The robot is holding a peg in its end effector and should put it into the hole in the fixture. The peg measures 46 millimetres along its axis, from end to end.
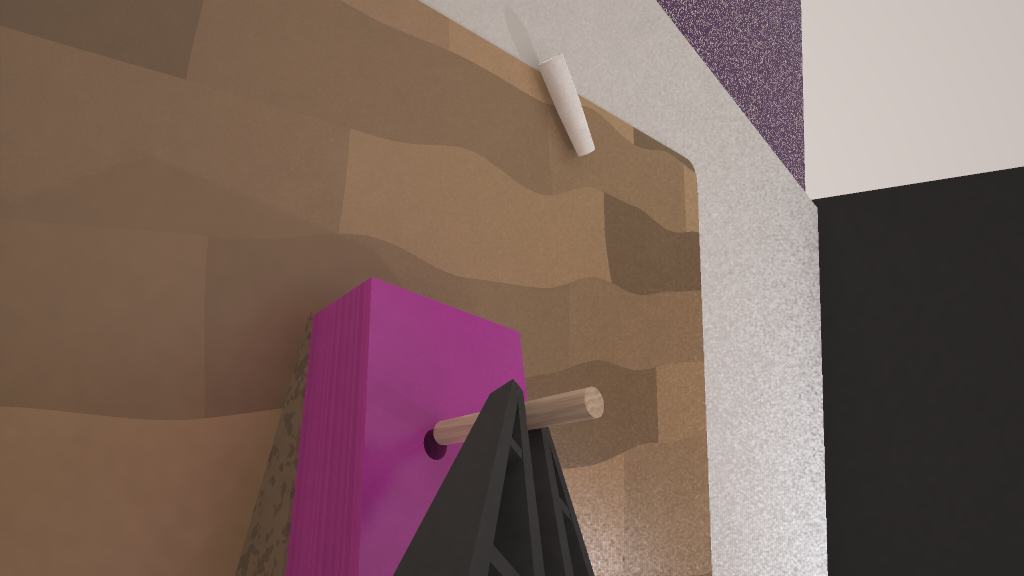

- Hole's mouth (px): x=435, y=444
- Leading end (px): x=443, y=432
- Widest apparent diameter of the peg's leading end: 24 px
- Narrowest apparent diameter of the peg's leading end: 19 px

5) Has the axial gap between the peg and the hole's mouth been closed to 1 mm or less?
Yes
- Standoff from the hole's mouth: 0.6 mm

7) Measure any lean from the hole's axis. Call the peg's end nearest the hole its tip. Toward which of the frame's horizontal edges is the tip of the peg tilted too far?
Toward the top edge

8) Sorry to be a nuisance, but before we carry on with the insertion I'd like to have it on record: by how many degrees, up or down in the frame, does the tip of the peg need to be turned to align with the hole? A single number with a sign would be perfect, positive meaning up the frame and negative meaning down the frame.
-4.7°

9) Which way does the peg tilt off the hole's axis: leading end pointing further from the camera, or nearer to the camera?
Further

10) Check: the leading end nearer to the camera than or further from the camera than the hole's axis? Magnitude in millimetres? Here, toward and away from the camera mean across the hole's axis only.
Further, 2.8 mm

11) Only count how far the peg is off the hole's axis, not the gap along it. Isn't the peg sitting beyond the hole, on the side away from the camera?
Yes
